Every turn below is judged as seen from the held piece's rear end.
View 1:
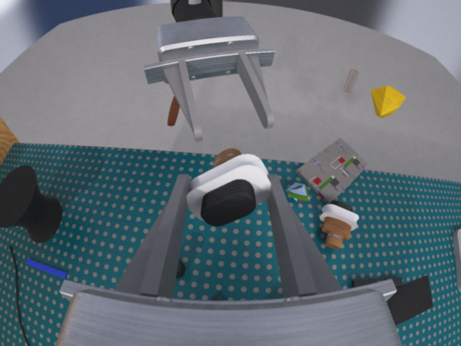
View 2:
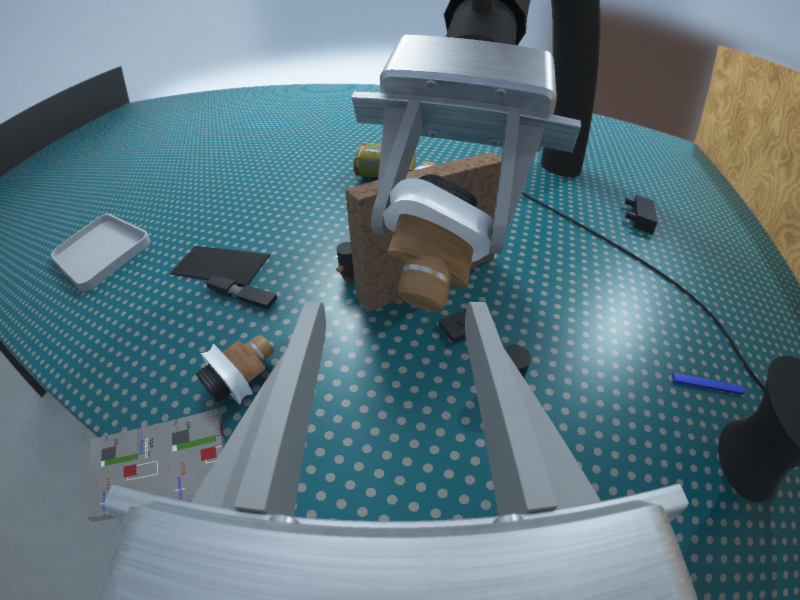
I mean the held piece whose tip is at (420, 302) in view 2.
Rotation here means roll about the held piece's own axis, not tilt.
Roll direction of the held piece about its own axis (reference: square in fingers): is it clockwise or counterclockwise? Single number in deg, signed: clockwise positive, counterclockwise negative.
-31
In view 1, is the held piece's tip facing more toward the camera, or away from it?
away
